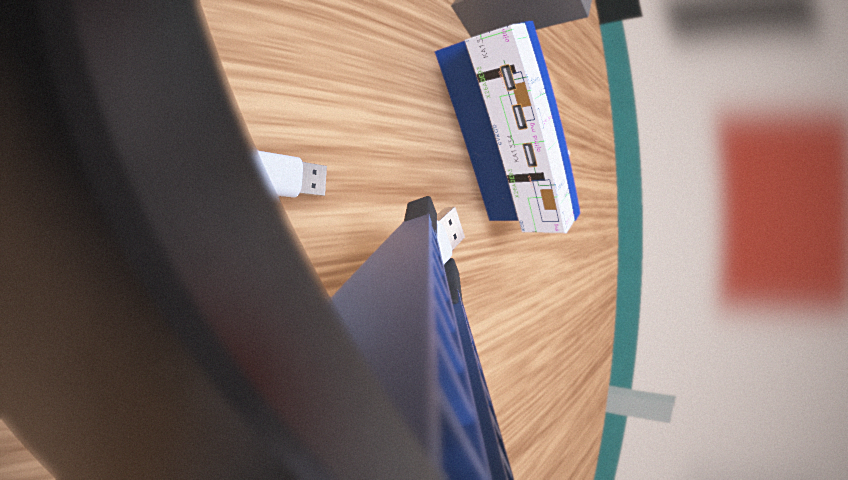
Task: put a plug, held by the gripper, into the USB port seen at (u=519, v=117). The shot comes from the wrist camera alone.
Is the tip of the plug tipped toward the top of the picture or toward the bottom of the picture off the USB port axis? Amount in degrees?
4° down
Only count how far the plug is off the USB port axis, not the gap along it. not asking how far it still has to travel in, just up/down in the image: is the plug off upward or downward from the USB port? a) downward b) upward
a
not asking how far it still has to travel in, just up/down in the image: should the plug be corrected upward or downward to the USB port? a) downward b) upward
b
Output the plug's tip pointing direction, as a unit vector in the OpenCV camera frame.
[0.50, -0.47, 0.73]
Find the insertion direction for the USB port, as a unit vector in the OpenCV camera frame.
[0.57, -0.50, 0.65]
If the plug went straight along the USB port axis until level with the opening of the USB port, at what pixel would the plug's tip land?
(535, 149)
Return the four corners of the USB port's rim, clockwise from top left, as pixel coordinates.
(511, 105), (520, 104), (527, 128), (518, 129)
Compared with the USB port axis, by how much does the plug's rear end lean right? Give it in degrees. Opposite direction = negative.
5
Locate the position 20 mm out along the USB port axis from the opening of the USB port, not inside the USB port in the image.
(501, 128)
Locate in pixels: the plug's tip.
(454, 222)
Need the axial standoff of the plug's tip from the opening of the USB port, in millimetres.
75.1
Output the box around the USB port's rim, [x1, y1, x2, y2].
[511, 104, 527, 129]
